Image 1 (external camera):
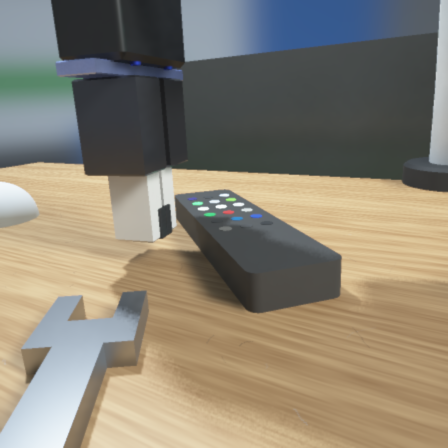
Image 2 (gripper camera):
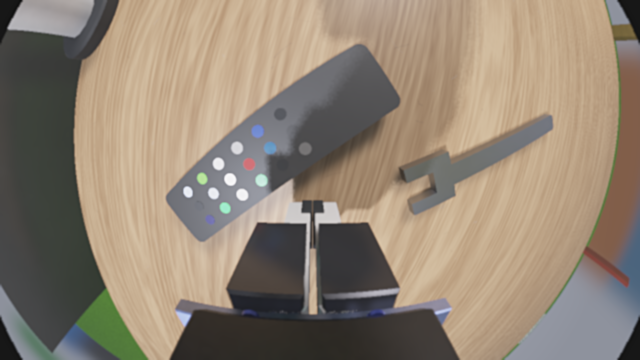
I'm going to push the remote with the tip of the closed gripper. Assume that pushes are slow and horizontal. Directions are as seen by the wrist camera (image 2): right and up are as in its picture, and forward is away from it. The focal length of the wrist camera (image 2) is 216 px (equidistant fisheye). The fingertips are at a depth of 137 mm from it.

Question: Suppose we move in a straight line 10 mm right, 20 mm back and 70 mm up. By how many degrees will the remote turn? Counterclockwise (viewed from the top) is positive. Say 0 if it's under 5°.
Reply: 24

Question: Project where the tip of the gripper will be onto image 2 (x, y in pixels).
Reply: (329, 99)

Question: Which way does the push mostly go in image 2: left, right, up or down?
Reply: up
